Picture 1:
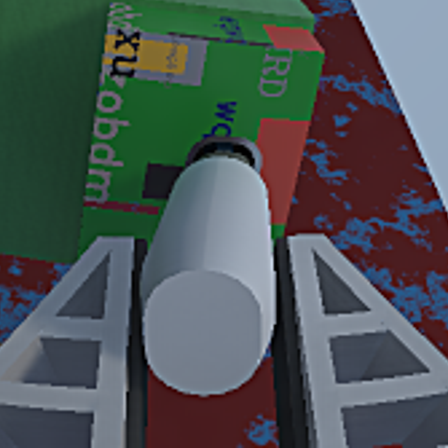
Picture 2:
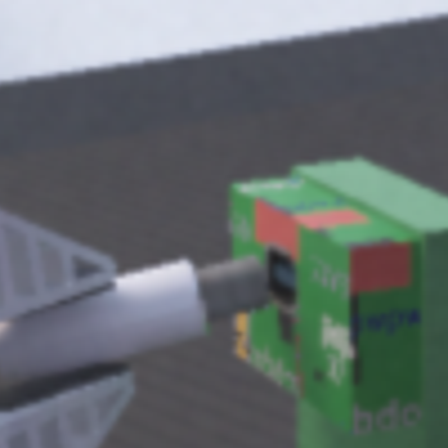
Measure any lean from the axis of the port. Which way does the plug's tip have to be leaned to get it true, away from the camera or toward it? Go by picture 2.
Away
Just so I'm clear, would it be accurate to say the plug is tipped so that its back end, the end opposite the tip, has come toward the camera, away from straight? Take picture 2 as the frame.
No
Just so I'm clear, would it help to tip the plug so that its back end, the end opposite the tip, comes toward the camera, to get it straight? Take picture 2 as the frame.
Yes
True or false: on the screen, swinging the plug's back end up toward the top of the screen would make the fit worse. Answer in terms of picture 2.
False
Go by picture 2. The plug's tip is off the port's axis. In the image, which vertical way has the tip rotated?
Up
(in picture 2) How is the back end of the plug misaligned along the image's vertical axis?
Tilted down
